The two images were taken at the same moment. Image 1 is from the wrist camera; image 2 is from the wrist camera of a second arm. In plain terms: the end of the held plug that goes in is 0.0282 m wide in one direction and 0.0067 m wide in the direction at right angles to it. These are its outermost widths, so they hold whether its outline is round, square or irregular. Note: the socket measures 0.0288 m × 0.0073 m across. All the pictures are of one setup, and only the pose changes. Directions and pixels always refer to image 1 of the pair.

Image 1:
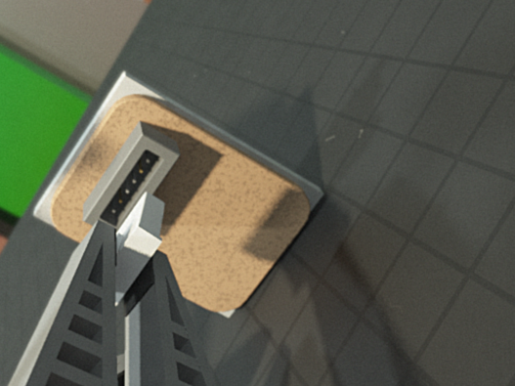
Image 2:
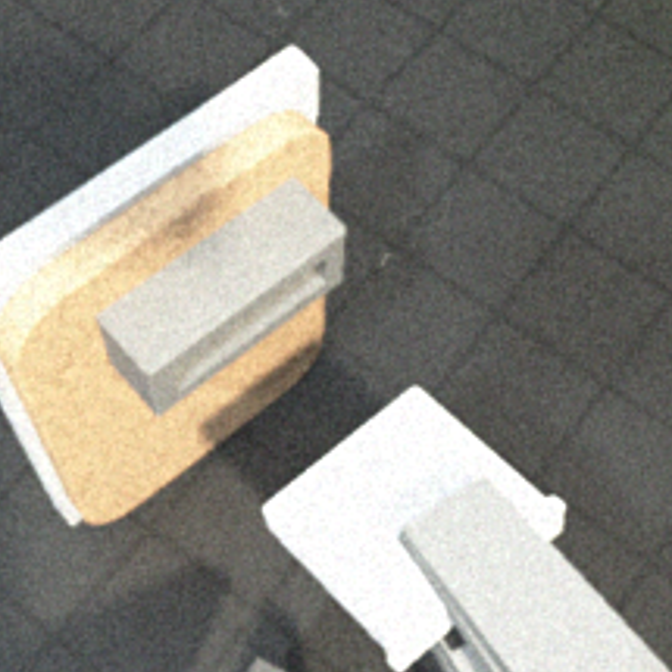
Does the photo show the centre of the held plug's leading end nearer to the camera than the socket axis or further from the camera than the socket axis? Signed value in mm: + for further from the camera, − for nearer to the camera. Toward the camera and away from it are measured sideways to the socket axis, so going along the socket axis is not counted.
2.8
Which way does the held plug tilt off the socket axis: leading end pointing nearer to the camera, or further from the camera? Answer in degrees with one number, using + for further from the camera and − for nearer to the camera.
7
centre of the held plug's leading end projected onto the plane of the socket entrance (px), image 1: (126, 197)
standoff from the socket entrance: 24.1 mm

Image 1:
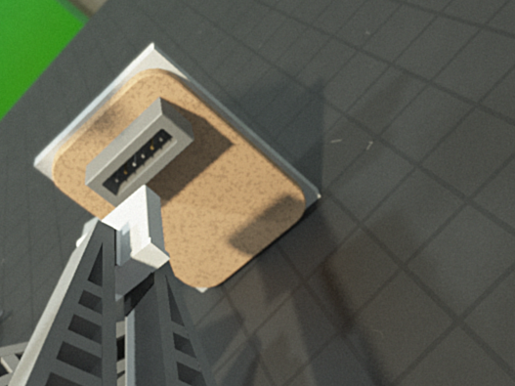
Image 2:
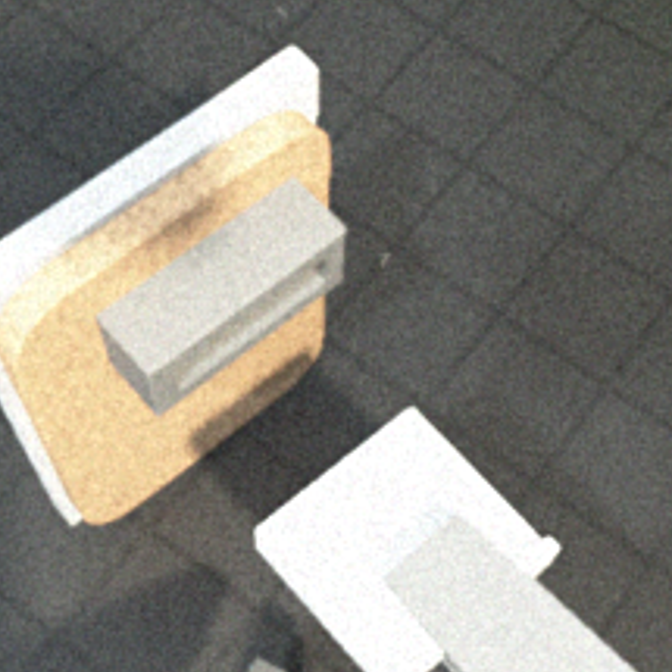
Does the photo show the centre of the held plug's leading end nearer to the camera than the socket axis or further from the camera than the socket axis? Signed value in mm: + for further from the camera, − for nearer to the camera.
3.2
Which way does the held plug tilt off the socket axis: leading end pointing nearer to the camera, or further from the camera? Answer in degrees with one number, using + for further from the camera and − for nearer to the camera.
0
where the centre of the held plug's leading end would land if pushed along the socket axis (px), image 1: (118, 172)
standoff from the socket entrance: 26.3 mm

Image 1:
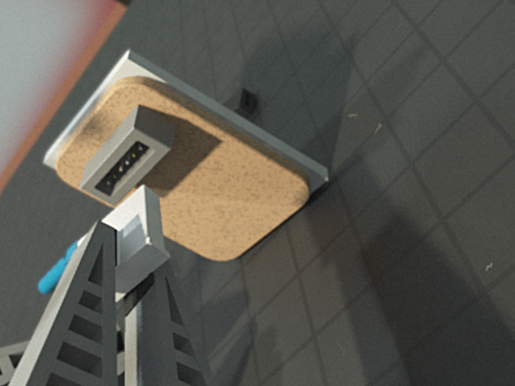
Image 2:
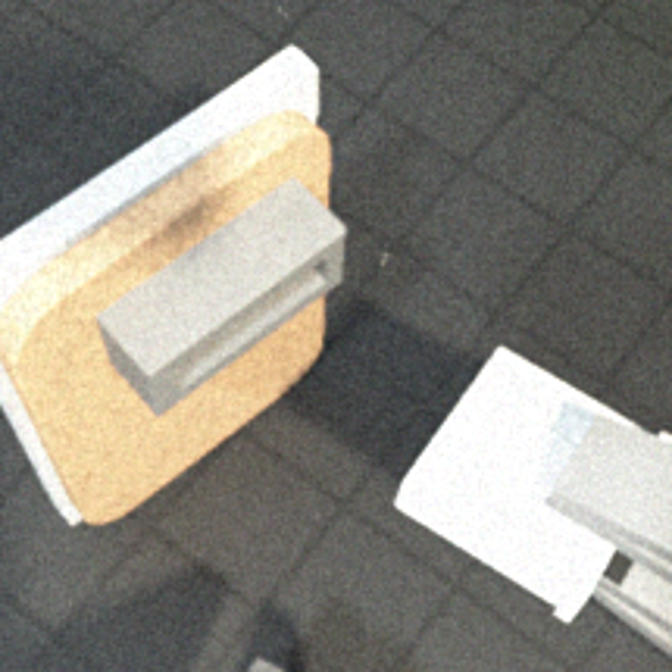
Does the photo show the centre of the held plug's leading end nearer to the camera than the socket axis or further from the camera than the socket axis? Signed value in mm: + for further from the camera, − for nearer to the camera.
-10.4
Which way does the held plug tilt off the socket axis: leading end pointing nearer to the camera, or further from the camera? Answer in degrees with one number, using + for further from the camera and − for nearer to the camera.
14
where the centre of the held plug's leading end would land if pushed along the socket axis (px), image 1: (133, 148)
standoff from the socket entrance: 30.7 mm

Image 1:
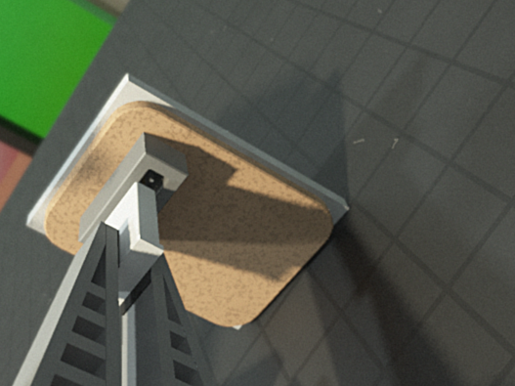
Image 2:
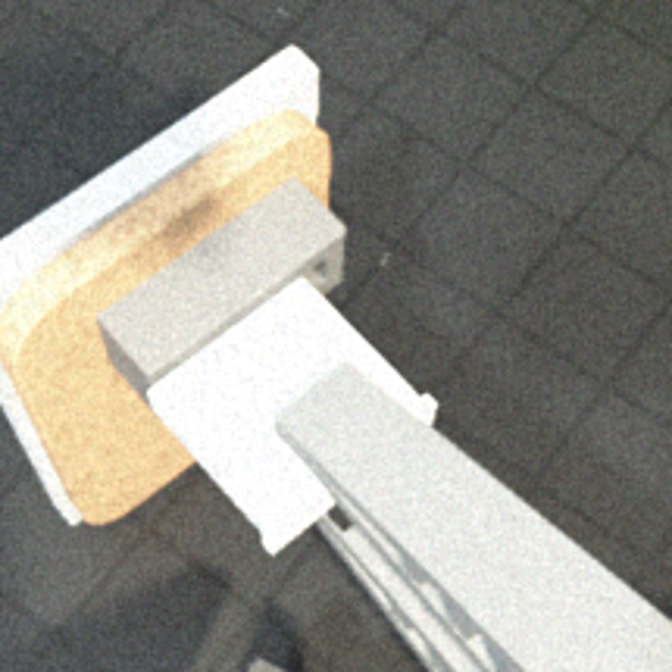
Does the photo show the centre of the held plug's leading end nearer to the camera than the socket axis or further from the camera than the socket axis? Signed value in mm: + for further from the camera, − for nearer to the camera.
3.4
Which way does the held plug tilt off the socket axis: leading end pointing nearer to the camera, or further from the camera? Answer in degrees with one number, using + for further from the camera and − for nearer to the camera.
0
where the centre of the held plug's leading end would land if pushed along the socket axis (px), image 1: (119, 219)
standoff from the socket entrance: 0.5 mm

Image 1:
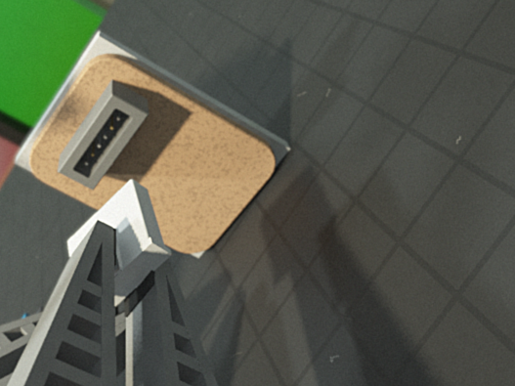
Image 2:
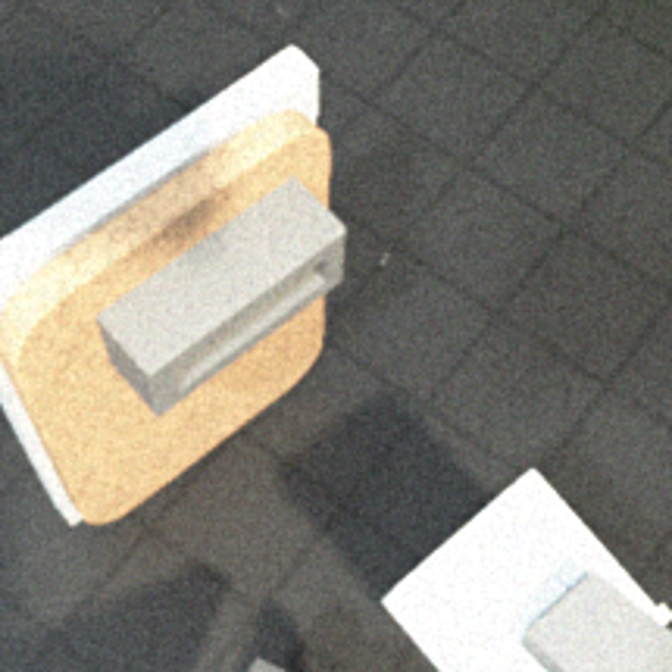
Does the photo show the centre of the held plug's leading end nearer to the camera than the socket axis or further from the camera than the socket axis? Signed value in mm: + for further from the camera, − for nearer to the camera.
-0.5
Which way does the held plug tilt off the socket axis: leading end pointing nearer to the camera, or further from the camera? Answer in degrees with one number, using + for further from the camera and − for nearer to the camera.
-5
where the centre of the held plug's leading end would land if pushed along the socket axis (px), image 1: (108, 143)
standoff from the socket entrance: 42.6 mm
